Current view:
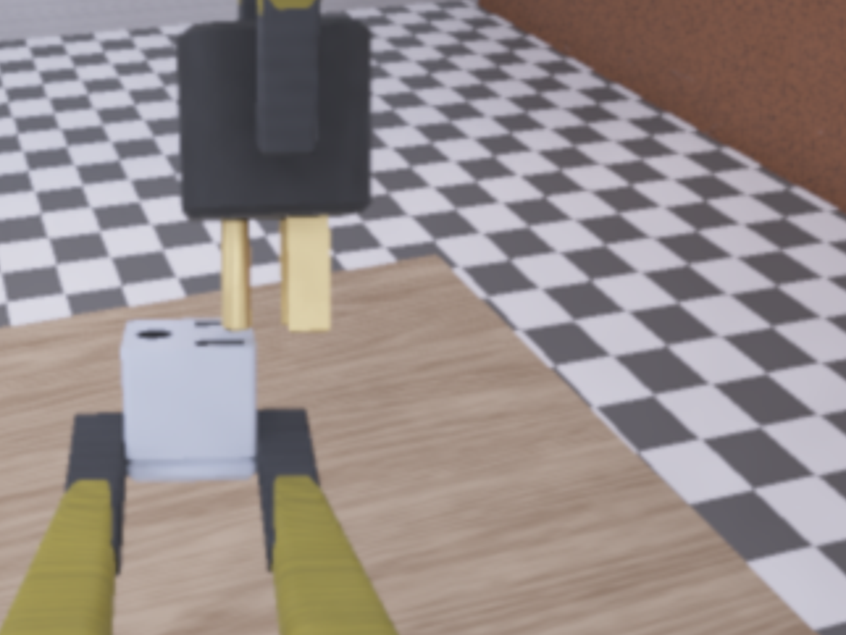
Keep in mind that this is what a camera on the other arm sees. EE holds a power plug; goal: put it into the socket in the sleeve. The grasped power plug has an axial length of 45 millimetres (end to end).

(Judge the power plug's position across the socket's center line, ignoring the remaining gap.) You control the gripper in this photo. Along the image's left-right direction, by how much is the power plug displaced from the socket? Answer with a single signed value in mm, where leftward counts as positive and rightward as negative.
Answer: -14.2 mm
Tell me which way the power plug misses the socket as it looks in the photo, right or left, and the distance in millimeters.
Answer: Right, 14.2 millimeters
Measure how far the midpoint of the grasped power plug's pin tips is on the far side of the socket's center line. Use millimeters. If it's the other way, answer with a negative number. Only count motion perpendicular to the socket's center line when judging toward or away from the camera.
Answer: -6.1
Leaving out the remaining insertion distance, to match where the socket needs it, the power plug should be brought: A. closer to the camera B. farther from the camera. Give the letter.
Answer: B
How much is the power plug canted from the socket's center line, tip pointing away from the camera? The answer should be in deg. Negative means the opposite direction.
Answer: -10
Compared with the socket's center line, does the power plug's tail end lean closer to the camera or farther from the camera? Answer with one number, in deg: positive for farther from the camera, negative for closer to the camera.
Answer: 10
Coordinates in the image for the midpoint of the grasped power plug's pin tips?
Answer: (273, 329)
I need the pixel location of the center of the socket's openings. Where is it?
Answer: (188, 333)
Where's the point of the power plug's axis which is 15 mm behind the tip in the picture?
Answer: (271, 237)
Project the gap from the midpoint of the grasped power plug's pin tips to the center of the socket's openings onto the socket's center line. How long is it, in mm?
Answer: 2.2 mm
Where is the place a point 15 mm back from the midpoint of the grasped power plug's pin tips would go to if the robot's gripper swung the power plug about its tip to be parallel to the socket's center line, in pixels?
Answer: (273, 238)
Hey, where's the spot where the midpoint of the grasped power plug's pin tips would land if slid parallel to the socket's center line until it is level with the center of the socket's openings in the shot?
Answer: (273, 342)
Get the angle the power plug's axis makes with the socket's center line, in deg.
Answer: 10
